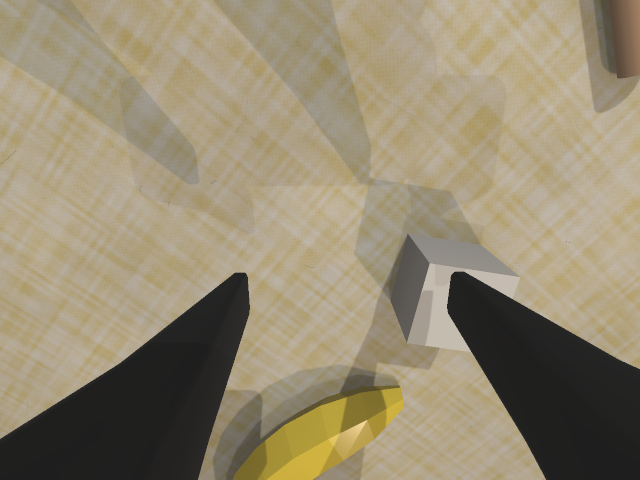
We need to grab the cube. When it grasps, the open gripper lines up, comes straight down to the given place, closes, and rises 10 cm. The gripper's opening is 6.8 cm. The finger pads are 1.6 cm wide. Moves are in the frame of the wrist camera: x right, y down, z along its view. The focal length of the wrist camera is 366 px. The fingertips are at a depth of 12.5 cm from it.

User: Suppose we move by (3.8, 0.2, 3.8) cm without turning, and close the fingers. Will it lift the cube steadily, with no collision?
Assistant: Yes.
